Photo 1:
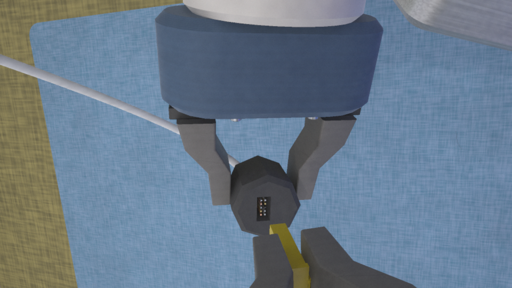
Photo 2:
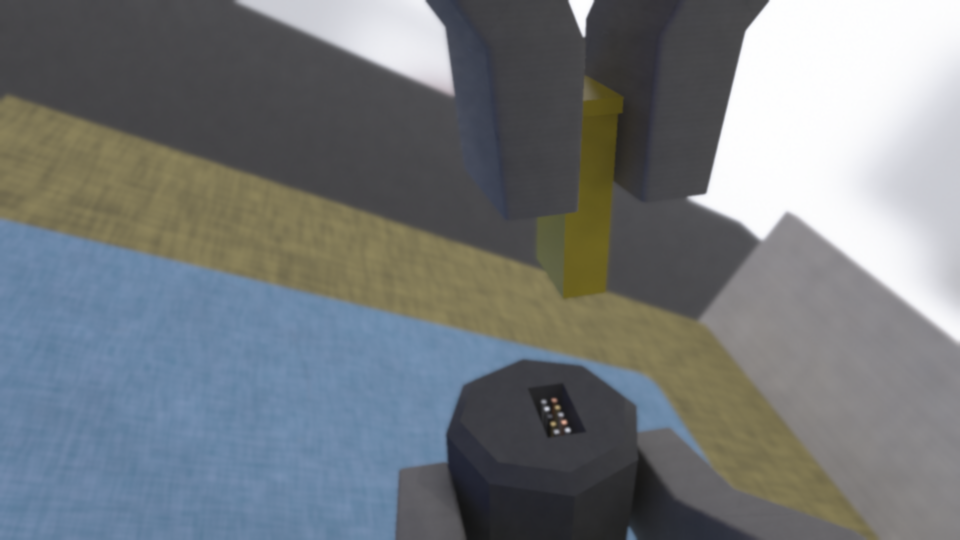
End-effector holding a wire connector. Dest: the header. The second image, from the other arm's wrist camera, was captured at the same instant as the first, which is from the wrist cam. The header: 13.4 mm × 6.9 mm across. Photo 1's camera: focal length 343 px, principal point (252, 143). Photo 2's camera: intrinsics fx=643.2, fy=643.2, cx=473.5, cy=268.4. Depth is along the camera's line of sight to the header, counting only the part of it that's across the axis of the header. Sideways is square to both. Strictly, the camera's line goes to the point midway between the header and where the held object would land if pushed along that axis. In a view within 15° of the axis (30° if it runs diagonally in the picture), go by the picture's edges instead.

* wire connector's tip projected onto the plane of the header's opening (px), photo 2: (561, 419)
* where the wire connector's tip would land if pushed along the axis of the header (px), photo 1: (263, 204)
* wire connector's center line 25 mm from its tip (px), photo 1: (294, 278)
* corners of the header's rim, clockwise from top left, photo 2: (527, 387), (563, 382), (586, 432), (547, 438)
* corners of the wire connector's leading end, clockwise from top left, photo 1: (269, 224), (285, 222), (284, 249), (269, 251)
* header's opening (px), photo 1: (263, 209)
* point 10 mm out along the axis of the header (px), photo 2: (557, 363)
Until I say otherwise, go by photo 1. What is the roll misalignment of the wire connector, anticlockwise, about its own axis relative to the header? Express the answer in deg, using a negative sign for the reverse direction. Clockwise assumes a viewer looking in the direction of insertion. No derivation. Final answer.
+1
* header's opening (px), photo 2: (555, 409)
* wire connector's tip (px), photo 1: (277, 237)
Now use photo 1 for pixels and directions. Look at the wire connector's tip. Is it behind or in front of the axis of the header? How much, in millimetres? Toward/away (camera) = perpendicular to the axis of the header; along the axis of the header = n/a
in front, 2.6 mm
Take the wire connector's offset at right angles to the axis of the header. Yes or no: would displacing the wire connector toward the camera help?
No
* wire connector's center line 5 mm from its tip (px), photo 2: (570, 247)
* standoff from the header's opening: 28.6 mm
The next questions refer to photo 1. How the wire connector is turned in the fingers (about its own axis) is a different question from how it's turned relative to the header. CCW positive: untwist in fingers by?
+3°
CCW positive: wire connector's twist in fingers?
-3°
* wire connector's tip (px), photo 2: (569, 276)
